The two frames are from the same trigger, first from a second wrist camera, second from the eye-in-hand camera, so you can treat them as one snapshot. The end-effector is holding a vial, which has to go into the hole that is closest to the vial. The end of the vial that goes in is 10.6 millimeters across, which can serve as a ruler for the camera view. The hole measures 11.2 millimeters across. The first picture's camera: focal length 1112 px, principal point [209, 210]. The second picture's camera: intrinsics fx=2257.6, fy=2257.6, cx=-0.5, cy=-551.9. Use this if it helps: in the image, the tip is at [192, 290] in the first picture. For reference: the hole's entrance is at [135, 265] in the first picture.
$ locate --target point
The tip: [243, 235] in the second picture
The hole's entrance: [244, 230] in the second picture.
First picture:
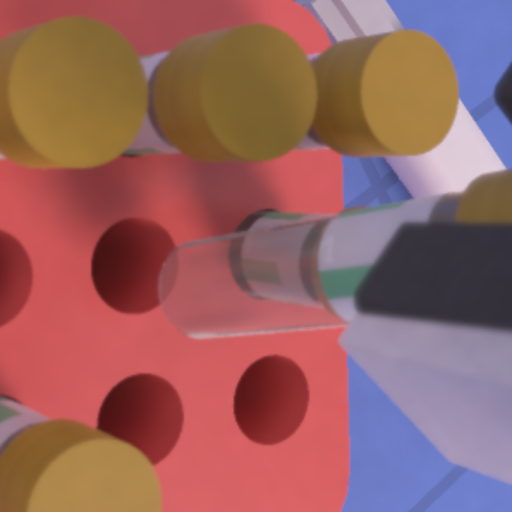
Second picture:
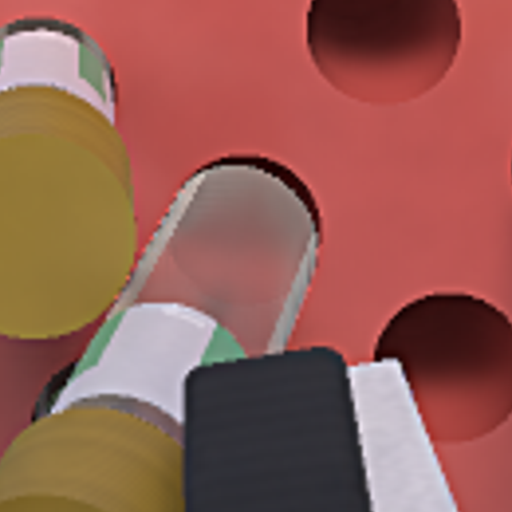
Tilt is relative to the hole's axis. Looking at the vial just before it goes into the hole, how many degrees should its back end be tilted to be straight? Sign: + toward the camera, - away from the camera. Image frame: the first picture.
+9°

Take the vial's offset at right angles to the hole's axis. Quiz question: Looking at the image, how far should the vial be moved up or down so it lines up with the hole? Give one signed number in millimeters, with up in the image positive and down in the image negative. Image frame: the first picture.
+1.6 mm

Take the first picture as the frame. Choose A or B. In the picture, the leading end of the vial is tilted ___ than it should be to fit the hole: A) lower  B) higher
A

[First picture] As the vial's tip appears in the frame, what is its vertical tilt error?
Tip tilted down

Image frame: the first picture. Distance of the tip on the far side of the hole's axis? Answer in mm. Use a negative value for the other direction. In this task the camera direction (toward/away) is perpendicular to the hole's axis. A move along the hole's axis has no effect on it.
2.8
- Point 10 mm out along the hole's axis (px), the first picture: [177, 272]
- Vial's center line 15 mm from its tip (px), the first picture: [291, 276]
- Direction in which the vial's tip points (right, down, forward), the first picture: [-0.66, 0.14, 0.74]
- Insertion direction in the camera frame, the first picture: [-0.51, -0.03, 0.86]
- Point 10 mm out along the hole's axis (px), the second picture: [255, 286]
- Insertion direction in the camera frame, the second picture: [0.03, -0.04, 1.00]
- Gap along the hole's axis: 8.9 mm
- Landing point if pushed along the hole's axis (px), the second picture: [234, 187]
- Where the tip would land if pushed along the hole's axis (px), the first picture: [154, 283]

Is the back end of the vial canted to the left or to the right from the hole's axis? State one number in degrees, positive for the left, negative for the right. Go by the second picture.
15

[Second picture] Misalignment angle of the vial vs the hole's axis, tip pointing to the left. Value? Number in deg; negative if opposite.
-15
